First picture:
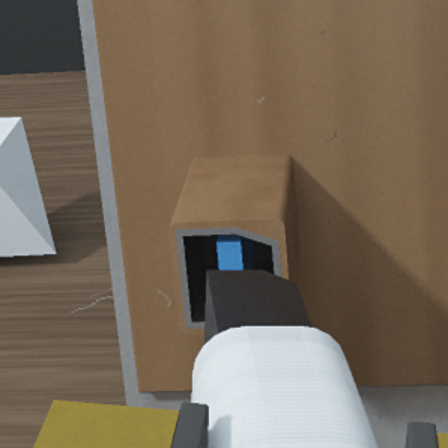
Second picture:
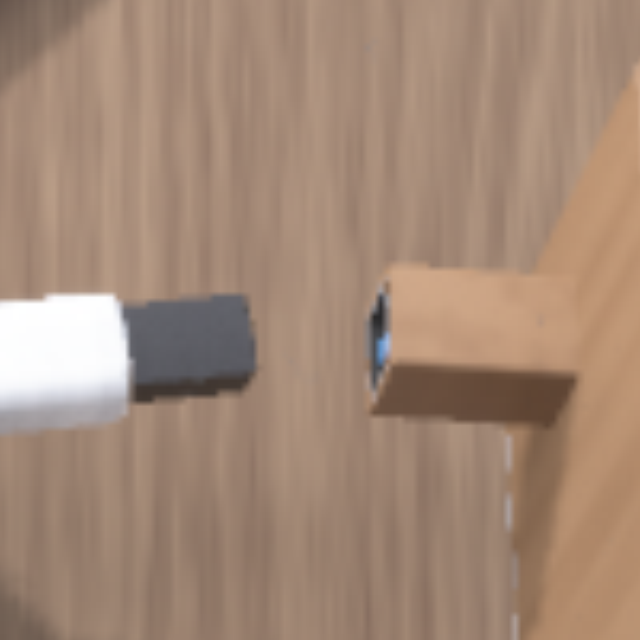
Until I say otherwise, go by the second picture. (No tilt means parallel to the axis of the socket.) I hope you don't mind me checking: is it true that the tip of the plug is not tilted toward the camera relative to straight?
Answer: Yes
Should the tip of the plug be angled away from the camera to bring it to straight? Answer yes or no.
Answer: no
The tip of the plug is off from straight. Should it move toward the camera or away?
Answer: toward
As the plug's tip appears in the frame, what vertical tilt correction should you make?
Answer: Tip tilted down
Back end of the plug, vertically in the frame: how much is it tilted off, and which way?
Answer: 9°, down
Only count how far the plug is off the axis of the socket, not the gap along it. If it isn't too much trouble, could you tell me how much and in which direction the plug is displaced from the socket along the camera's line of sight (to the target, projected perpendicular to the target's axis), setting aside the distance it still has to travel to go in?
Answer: 4.0 mm toward the camera
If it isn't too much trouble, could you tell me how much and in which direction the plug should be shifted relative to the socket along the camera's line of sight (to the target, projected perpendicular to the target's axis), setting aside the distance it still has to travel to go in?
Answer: 4.0 mm away from the camera
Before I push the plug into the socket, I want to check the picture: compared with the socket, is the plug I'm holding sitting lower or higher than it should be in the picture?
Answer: lower
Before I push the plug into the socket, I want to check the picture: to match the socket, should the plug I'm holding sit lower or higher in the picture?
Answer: higher
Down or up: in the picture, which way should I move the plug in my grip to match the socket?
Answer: up
